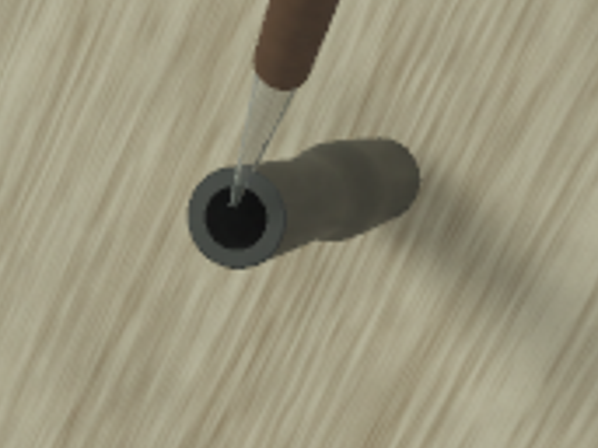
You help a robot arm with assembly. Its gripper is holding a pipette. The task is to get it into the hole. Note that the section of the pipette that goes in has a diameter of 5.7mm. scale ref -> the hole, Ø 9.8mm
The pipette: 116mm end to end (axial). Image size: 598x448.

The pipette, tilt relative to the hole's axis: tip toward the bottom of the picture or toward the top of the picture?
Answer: Down

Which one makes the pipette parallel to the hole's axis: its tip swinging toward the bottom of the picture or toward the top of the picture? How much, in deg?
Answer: 16° up
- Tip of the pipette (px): (233, 204)
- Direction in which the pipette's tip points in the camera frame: [-0.21, 0.21, 0.95]
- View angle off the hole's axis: 17°
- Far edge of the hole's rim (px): (205, 225)
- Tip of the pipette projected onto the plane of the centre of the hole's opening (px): (234, 203)
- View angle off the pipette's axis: 20°

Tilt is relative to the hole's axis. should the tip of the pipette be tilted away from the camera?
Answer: no
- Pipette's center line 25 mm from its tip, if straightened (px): (180, 216)
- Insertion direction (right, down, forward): [0.18, -0.18, 0.97]
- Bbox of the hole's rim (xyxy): [204, 185, 266, 250]
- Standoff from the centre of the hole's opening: 0.6 mm
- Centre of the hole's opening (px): (235, 218)
